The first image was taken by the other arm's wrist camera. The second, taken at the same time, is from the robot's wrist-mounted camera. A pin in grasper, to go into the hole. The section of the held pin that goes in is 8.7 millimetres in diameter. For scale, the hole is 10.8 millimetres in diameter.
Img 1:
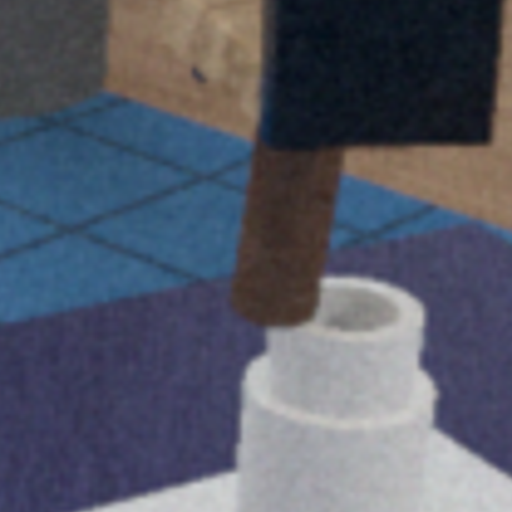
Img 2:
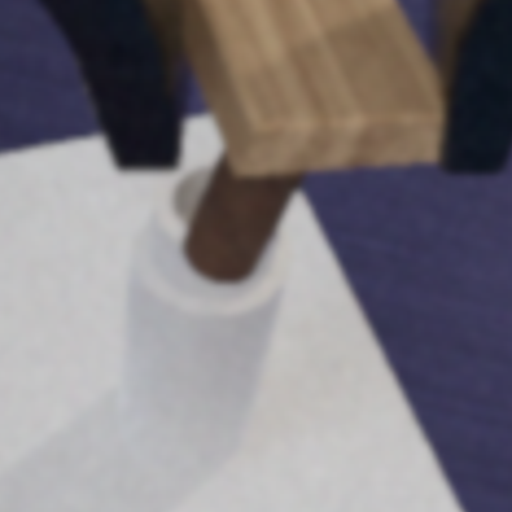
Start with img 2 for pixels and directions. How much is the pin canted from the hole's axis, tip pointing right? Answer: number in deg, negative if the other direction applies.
-10
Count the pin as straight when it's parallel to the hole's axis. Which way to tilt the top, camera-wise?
Toward the camera.
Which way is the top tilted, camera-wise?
Away from the camera.
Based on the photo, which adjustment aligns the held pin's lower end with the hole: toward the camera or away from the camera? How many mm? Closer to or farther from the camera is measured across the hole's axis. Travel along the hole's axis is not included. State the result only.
away, 7.5 mm
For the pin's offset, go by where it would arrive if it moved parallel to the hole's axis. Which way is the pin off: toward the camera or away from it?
Toward the camera, 7.5 mm.
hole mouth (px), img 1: (347, 308)
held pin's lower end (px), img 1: (273, 303)
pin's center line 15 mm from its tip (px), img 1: (295, 174)
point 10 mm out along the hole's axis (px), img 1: (356, 215)
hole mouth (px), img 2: (220, 201)
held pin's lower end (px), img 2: (220, 251)
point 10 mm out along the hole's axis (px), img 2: (229, 142)
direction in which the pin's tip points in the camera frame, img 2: [-0.34, 0.69, 0.64]
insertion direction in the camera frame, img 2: [-0.17, 0.70, 0.69]
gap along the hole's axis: 0.9 mm
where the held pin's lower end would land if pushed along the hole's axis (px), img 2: (219, 256)
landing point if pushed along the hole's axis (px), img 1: (273, 312)
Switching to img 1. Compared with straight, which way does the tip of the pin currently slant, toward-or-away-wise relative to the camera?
Away from the camera
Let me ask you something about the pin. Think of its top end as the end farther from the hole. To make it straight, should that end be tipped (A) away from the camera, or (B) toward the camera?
A
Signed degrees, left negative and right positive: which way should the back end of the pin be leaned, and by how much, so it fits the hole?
-4°
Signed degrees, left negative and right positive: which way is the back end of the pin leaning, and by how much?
+4°
